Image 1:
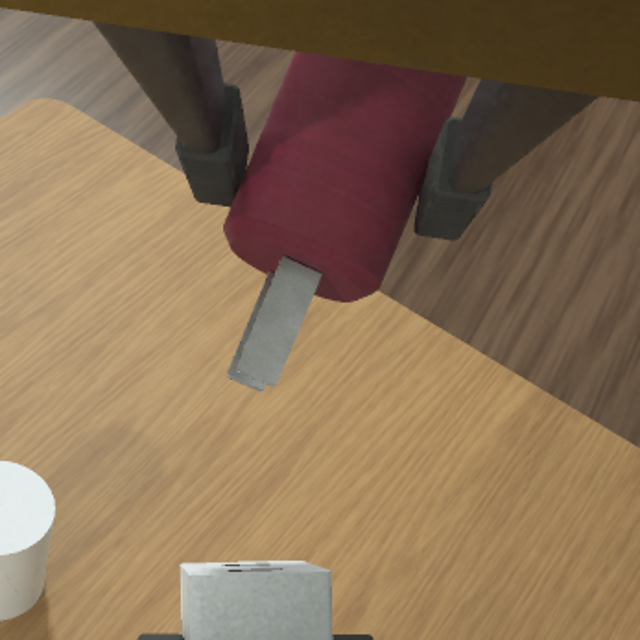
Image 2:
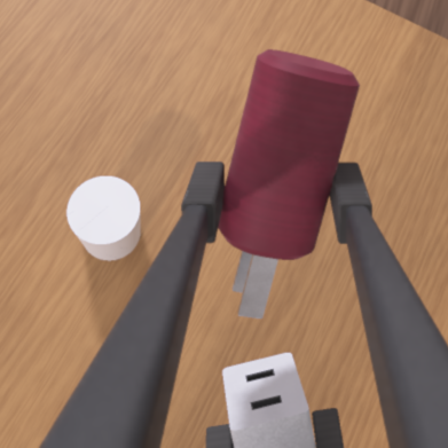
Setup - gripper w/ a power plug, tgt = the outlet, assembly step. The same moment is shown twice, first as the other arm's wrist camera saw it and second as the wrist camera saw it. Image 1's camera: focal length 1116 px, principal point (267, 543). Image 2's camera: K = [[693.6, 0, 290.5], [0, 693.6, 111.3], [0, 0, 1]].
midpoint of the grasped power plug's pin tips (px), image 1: (249, 382)
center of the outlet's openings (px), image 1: (250, 567)
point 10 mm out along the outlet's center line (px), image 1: (249, 503)
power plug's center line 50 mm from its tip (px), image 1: (376, 74)
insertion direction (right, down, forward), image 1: [0.02, 1.00, 0.05]
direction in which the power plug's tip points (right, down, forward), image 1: [-0.38, 0.92, 0.01]
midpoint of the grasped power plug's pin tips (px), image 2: (246, 304)
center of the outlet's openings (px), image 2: (263, 388)
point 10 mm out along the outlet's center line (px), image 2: (256, 356)
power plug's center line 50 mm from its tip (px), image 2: (294, 120)
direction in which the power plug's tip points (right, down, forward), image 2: [-0.25, 0.95, 0.18]
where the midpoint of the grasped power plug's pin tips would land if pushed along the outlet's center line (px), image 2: (265, 398)
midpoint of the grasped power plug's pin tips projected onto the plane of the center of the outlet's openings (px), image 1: (253, 569)

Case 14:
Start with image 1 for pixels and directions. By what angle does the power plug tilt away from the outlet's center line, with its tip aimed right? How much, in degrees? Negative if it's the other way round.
-24

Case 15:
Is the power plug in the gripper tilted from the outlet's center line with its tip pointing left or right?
left

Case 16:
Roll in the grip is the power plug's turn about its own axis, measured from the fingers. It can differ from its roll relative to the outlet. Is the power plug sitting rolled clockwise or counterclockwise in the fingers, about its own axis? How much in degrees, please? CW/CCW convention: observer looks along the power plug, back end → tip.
counterclockwise, 10°

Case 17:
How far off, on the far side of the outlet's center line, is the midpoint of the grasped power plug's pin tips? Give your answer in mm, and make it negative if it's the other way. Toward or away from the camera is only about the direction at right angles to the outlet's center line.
-5

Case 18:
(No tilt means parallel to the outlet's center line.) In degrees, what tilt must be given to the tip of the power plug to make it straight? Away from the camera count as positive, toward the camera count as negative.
+2°

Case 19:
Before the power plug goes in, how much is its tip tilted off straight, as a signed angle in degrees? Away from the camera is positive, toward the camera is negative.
-2°

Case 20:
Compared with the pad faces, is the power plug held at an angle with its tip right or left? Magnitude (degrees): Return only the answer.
left, 14°

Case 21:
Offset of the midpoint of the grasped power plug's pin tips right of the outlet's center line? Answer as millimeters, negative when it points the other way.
0
